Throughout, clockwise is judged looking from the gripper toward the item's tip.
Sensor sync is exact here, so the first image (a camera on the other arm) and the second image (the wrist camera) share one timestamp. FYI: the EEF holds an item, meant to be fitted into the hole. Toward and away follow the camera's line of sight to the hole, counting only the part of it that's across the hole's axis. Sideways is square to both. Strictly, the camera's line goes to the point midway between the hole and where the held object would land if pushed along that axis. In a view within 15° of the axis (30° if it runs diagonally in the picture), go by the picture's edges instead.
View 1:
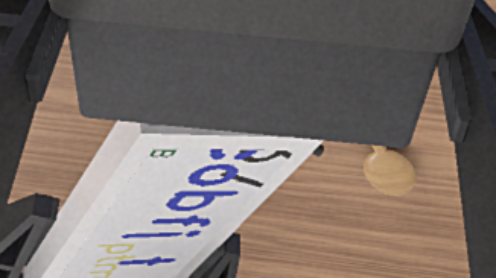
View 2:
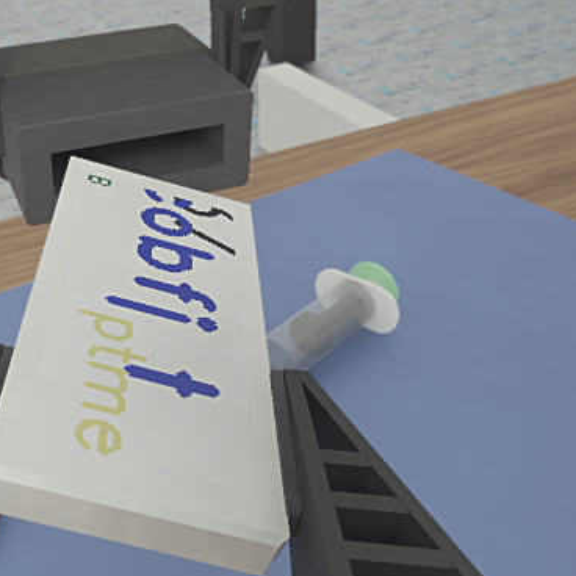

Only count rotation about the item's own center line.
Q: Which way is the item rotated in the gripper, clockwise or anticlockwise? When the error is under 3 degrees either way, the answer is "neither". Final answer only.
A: clockwise
